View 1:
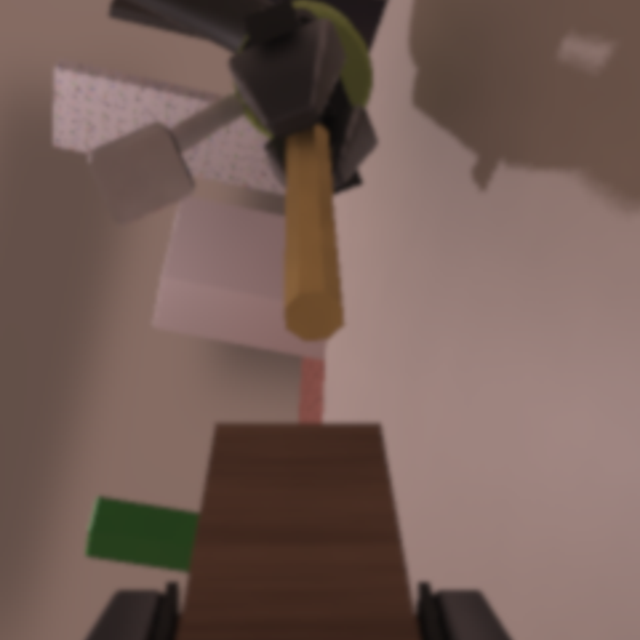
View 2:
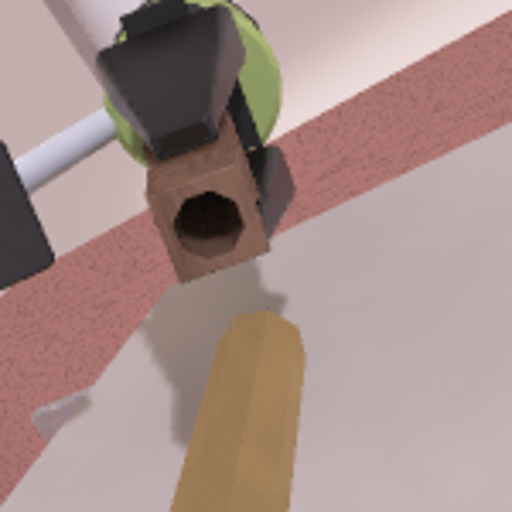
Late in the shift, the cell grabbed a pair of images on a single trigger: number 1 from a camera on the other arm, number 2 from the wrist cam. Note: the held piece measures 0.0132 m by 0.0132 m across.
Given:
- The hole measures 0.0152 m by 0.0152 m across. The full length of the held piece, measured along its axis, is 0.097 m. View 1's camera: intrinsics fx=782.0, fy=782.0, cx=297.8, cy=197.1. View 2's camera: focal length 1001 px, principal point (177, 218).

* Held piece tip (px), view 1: (314, 317)
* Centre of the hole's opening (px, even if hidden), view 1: (298, 490)
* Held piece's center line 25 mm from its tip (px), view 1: (312, 256)
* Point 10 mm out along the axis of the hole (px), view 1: (298, 447)
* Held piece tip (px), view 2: (262, 348)
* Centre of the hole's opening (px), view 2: (208, 225)
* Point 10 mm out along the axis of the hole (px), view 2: (210, 238)
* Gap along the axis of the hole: 66.2 mm
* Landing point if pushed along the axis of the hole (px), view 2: (236, 230)
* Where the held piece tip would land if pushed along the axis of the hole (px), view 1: (323, 523)
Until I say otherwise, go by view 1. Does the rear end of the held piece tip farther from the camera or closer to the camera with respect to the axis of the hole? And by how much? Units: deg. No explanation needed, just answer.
11° closer
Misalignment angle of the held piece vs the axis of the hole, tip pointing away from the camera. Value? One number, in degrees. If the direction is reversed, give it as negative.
11
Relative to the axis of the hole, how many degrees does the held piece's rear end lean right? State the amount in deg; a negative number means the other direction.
0
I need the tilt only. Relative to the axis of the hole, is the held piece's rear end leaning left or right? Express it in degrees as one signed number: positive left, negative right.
0
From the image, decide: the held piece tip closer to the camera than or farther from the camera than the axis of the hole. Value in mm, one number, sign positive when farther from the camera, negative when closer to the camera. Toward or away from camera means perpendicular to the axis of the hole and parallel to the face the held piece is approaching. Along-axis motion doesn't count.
5.5
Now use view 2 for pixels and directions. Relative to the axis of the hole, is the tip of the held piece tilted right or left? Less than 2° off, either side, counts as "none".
Right
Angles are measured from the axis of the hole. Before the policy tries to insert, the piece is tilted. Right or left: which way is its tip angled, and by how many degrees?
Right, 11 degrees
